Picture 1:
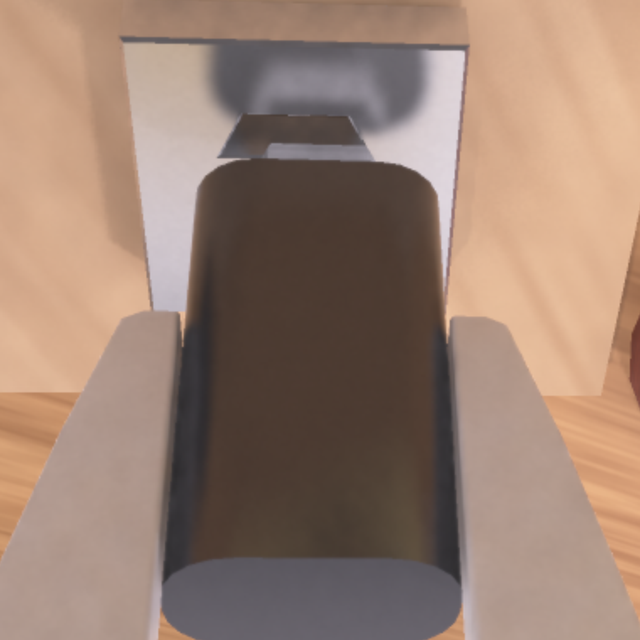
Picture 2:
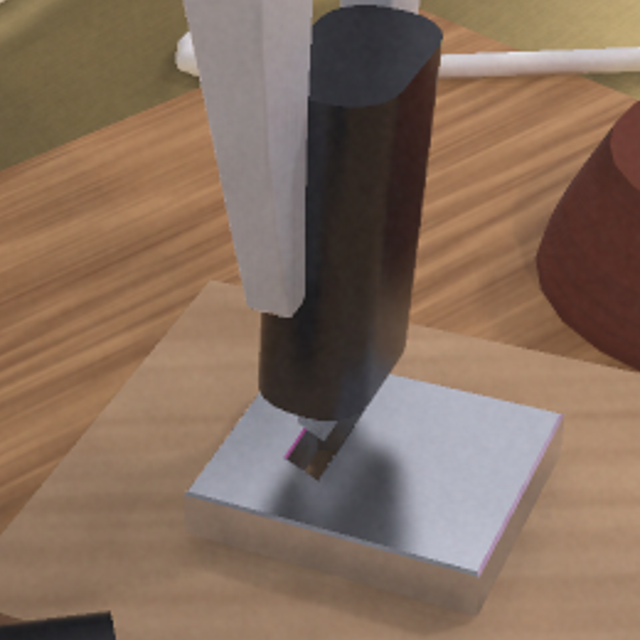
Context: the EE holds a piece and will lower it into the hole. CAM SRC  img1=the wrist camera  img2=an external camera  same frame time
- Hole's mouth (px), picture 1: (295, 137)
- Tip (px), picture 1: (318, 159)
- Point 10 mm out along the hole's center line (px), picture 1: (294, 206)
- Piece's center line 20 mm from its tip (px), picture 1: (316, 318)
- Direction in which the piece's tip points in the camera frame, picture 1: [-0.04, -0.81, 0.59]
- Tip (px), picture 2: (328, 407)
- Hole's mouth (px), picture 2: (321, 438)
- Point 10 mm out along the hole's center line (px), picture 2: (321, 372)
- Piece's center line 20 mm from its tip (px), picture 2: (340, 274)
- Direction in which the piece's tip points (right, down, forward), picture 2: [0.05, 0.81, 0.58]
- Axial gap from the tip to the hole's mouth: 3.2 mm
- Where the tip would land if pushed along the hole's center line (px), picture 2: (328, 428)
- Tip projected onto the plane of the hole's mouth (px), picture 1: (318, 137)
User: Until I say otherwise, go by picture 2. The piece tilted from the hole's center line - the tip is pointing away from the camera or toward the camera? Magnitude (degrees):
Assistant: 2 deg away
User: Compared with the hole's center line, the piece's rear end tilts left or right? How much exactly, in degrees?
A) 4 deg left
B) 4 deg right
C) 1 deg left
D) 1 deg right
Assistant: B
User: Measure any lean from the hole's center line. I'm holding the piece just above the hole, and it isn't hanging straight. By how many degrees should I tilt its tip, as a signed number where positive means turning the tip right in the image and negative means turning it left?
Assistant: 4°
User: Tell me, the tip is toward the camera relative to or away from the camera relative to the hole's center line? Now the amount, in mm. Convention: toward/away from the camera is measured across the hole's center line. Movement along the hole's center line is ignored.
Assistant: 2.1 mm away
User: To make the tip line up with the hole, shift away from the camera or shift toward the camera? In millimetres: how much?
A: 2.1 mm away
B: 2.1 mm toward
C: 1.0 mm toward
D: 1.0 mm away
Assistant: B
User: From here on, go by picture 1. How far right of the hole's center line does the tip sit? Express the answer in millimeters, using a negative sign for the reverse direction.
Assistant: 2.2
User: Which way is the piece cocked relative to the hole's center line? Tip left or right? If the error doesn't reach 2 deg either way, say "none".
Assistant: none
